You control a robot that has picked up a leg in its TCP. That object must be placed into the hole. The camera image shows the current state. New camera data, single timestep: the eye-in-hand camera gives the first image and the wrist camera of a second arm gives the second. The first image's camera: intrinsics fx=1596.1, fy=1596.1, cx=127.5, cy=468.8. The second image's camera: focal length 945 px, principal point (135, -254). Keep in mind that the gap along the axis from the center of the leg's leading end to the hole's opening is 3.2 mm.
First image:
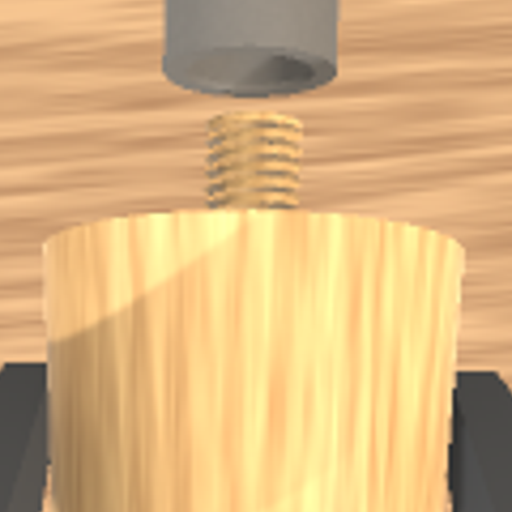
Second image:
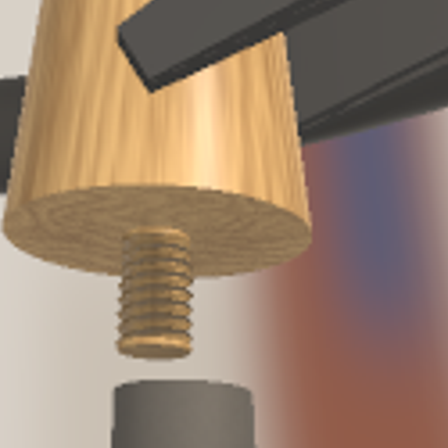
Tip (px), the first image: (254, 123)
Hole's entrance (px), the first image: (249, 73)
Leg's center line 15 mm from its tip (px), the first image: (250, 307)
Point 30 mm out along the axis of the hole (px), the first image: (241, 452)
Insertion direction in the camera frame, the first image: [0.03, -1.00, 0.05]
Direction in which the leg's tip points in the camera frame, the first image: [0.03, -1.00, 0.05]
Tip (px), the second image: (154, 352)
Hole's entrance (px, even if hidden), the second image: (183, 392)
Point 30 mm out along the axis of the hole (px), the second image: (182, 93)
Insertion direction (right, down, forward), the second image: [-0.03, 0.73, -0.68]
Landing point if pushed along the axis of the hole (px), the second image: (153, 390)
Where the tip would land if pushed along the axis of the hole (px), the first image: (254, 83)

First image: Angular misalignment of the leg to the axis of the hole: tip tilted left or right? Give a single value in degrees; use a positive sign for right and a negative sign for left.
0

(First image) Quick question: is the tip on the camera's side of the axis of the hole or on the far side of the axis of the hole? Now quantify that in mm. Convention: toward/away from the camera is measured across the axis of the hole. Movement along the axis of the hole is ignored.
2.9 mm to the far side

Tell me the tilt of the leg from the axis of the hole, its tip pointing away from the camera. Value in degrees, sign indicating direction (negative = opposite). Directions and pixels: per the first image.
0

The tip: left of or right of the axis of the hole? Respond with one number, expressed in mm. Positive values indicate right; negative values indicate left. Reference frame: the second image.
-2.9
